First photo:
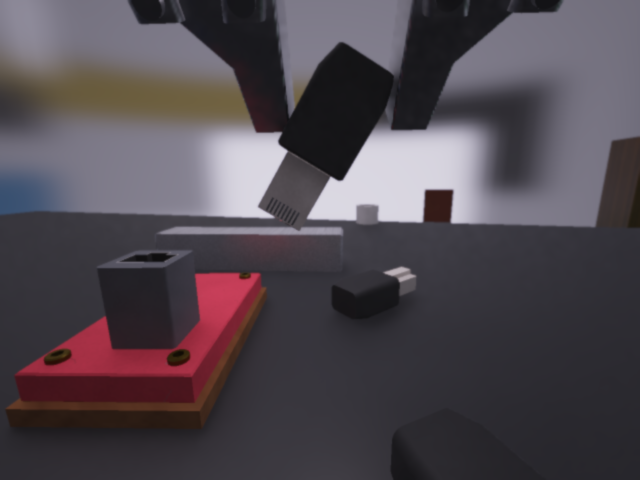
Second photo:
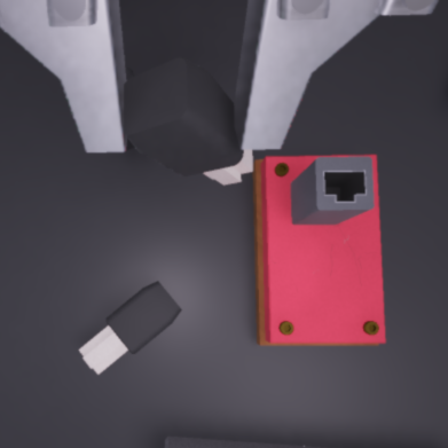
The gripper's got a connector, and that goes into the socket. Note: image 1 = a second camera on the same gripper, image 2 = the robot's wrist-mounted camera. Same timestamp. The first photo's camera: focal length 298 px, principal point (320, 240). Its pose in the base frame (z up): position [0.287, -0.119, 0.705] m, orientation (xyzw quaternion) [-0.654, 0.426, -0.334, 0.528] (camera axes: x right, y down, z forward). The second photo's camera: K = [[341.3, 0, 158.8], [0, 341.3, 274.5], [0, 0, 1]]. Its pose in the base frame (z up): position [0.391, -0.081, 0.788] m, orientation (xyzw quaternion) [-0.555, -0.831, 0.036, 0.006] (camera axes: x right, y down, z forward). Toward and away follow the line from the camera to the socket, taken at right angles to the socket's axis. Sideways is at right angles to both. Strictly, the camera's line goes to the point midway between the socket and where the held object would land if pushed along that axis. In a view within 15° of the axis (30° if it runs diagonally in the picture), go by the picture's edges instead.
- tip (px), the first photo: (280, 217)
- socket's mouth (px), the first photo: (149, 258)
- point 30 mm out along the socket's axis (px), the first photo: (132, 140)
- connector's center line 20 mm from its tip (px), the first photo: (320, 145)
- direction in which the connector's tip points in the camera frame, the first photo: [-0.51, 0.84, 0.18]
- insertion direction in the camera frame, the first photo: [0.01, 0.98, 0.22]
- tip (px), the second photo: (232, 164)
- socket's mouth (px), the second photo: (344, 183)
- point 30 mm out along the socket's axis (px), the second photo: (415, 137)
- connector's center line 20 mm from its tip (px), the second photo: (200, 137)
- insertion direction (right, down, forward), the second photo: [0.03, 0.07, 1.00]
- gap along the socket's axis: 10.9 mm
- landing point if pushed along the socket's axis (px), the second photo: (225, 177)
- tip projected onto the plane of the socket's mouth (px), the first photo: (282, 259)
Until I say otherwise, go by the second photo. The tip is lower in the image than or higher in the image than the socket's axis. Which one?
higher
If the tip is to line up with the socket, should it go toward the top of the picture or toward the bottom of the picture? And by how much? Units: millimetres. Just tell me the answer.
2.1 mm down
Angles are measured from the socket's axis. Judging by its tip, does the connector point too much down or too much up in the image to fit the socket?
up
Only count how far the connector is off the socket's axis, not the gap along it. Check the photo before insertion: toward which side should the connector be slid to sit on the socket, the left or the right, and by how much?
The right, 36.2 mm
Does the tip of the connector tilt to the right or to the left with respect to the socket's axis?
right
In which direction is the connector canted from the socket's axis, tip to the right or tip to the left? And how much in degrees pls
31° right
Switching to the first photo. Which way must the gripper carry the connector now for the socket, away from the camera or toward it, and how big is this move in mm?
Away from the camera, 15.7 mm.
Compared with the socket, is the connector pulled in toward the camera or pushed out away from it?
Pulled in
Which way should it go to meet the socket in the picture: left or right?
Left
